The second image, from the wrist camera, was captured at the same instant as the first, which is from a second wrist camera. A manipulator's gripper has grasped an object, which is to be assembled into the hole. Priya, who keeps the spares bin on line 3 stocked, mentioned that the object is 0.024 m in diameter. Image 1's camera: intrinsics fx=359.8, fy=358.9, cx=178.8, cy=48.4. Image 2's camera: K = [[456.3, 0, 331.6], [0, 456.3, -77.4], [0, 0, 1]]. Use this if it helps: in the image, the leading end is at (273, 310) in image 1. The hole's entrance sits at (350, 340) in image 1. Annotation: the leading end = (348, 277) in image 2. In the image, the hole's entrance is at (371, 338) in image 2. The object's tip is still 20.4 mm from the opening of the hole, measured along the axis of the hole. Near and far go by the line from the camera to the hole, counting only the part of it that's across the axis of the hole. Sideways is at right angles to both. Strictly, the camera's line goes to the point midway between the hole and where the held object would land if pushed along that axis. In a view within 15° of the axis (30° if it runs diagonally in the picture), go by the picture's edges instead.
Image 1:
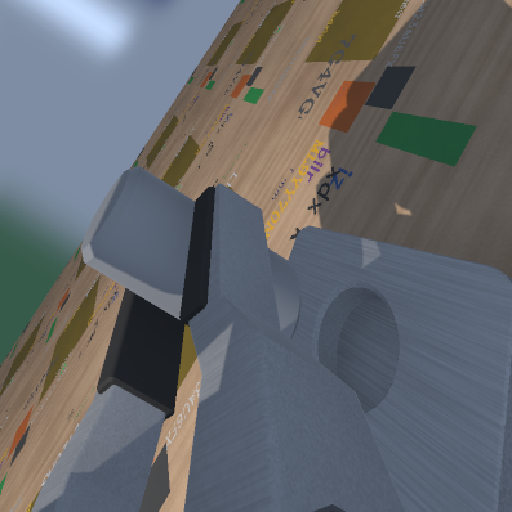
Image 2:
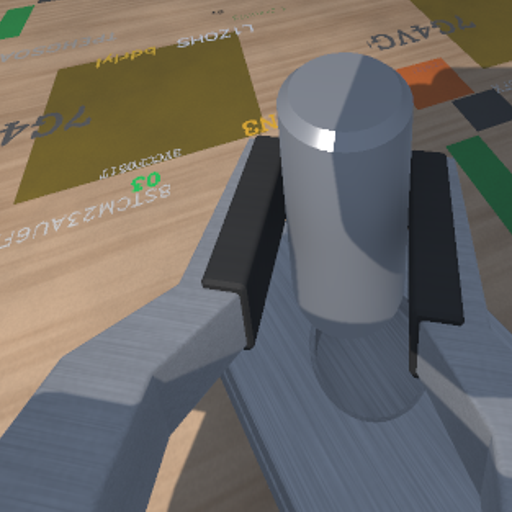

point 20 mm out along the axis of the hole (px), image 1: (286, 299)
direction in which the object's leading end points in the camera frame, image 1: [0.82, 0.56, 0.09]
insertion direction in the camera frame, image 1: [0.83, 0.56, 0.07]
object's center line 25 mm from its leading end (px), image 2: (346, 192)
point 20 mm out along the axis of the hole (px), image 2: (370, 278)
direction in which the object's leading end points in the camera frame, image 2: [0.03, 0.93, 0.35]
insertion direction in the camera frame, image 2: [0.03, 0.94, 0.33]
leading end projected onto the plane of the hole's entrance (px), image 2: (350, 338)
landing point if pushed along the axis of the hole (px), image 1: (338, 351)

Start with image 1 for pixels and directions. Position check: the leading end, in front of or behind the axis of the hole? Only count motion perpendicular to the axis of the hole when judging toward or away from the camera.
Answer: behind

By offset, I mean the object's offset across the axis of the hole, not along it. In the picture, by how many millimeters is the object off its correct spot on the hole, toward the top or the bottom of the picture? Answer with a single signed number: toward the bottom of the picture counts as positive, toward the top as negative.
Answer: +4 mm

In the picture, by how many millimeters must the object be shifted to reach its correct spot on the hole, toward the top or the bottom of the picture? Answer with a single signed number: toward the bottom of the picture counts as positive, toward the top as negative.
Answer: -4 mm

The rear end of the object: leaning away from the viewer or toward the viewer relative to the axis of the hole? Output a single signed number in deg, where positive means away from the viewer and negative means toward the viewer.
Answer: -1

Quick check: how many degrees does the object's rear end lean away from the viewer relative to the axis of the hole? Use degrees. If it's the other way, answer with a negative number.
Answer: -1

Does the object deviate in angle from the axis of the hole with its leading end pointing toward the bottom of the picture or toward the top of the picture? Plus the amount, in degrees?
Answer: 0°

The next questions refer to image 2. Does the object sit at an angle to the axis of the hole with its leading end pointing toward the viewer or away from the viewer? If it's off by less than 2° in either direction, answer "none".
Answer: none
